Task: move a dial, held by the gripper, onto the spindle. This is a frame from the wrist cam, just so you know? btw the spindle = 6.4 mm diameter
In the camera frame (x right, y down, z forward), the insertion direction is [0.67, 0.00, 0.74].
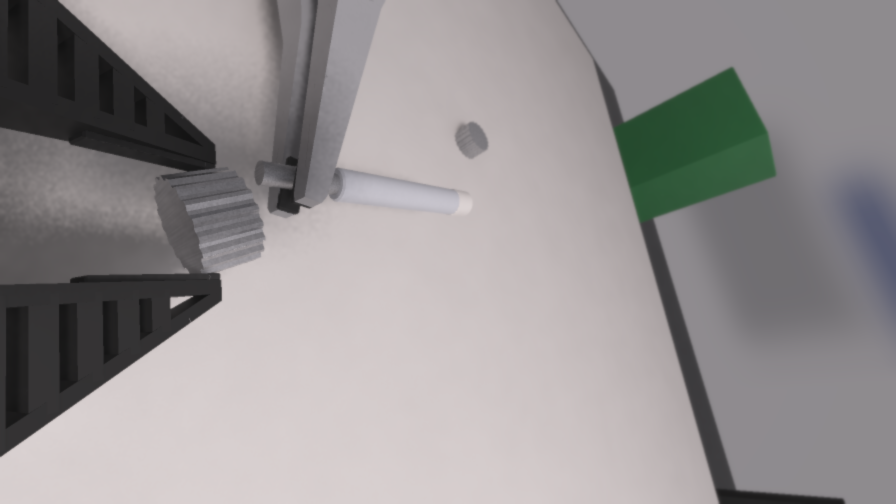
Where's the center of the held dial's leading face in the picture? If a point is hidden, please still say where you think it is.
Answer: (239, 214)

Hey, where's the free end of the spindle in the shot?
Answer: (259, 172)

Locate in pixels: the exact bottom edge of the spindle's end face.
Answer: (258, 185)

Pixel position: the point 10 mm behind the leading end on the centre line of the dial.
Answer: (194, 225)

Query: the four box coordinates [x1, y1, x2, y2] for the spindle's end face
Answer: [254, 160, 264, 185]

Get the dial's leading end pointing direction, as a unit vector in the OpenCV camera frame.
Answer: [0.61, -0.31, 0.73]

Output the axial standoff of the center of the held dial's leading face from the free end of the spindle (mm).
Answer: 4.7

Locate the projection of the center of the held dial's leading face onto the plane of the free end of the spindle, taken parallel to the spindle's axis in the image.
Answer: (259, 216)

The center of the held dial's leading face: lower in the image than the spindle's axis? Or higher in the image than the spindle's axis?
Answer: lower

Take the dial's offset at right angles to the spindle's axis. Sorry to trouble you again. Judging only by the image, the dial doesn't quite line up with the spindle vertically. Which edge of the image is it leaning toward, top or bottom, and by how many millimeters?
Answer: Bottom, 11.0 mm

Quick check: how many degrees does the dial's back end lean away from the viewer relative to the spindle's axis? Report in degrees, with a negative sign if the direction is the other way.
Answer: -5

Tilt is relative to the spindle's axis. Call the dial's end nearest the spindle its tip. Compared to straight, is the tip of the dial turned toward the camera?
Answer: No

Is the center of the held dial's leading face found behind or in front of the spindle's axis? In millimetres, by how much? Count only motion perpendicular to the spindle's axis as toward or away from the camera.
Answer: 1.8 mm in front

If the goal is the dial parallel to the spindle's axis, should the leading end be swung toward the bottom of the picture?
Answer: yes

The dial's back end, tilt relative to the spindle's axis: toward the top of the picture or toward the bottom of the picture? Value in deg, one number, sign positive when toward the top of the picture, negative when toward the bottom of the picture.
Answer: -17
